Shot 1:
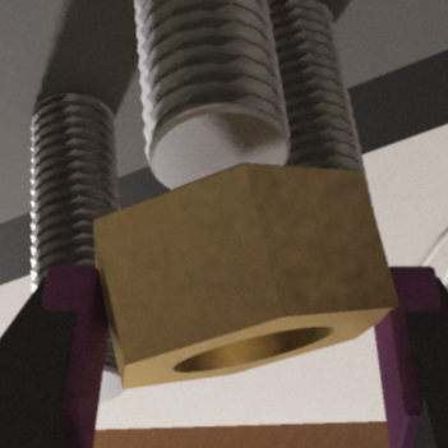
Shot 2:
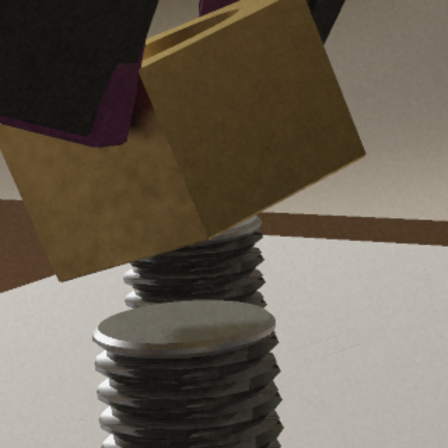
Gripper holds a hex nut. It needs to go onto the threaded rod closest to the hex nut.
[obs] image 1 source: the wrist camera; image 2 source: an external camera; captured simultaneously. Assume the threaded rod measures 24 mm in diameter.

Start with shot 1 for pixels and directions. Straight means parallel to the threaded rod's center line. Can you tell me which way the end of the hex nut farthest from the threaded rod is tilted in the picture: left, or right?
Right

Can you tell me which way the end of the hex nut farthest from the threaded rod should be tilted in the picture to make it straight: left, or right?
Left

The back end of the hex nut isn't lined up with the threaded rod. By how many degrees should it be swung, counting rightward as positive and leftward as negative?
-7°

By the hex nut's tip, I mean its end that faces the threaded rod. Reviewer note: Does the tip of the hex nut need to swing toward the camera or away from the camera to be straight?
The tip needs to swing 17° away from the camera.

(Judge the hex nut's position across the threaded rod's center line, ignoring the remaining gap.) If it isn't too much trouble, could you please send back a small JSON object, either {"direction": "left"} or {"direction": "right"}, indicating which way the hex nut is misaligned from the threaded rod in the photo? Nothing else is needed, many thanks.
{"direction": "left"}

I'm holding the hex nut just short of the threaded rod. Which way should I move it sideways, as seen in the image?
Right.

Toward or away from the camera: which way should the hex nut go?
Away from the camera
